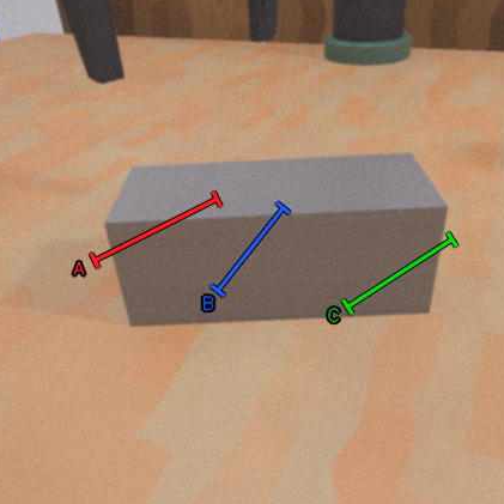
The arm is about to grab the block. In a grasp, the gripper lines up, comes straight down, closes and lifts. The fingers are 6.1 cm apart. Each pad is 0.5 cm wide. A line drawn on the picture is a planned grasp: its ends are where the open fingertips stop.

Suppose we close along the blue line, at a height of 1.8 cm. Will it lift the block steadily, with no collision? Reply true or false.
true
